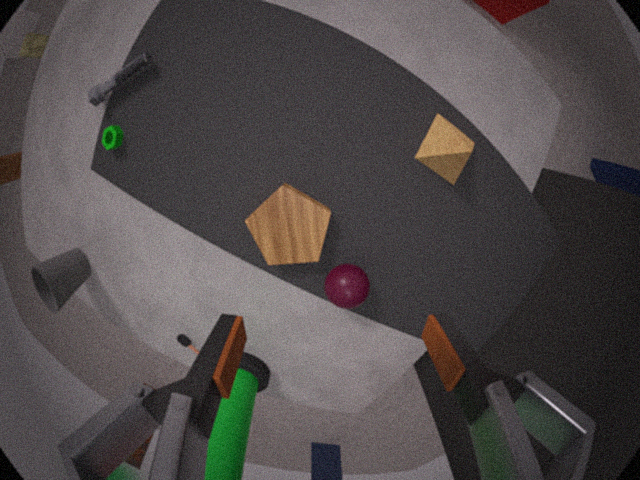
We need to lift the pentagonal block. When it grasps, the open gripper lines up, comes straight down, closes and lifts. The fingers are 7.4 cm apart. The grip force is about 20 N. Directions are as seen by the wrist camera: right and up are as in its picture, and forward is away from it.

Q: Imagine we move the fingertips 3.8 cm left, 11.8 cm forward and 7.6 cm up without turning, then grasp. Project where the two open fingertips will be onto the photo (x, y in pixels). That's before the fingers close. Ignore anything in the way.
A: (244, 194) and (326, 194)

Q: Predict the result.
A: The fingers miss it, and close on air.

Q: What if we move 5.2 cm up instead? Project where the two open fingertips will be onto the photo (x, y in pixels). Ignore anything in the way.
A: (242, 196) and (428, 202)

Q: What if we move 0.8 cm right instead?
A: (265, 328) and (440, 323)

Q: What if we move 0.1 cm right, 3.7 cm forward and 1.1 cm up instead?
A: (266, 283) and (400, 284)
